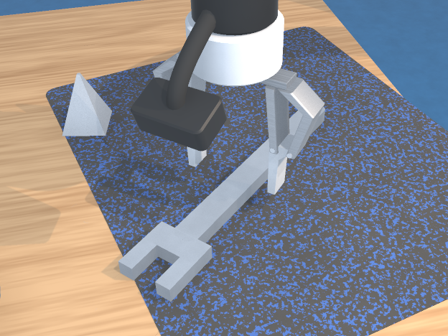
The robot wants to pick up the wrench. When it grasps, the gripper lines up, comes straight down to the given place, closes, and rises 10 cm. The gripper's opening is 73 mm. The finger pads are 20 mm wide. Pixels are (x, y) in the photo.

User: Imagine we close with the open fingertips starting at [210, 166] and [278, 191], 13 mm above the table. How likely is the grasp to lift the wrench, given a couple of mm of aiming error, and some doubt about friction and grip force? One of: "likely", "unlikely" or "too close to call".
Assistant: too close to call
